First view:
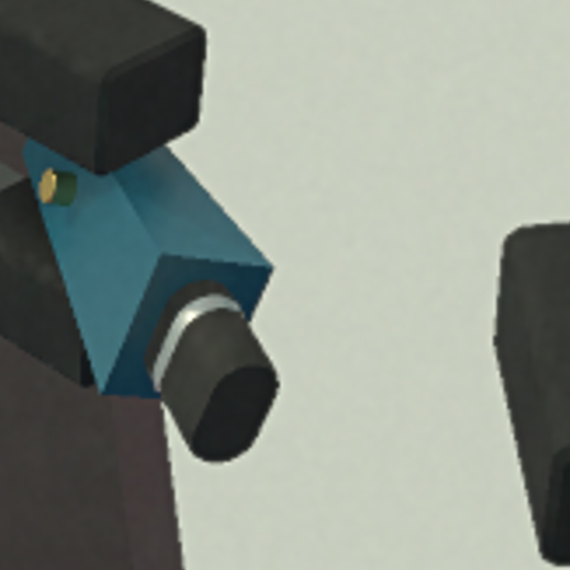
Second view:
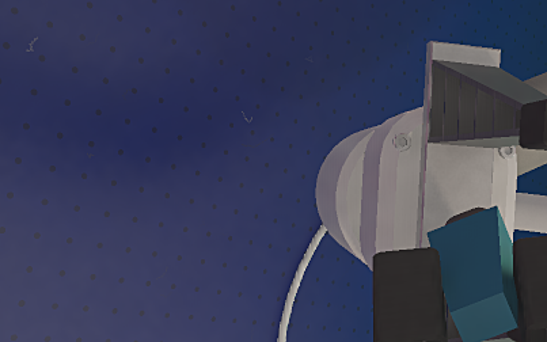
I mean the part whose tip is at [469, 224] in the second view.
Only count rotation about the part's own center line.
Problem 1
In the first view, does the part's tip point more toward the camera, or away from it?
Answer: toward

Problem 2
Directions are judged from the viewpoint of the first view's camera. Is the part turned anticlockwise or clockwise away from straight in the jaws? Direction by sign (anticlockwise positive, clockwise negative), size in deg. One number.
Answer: -17

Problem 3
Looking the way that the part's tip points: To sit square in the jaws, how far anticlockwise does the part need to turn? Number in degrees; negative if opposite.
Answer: -17

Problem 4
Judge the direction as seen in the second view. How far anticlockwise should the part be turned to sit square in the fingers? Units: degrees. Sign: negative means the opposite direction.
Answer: -17
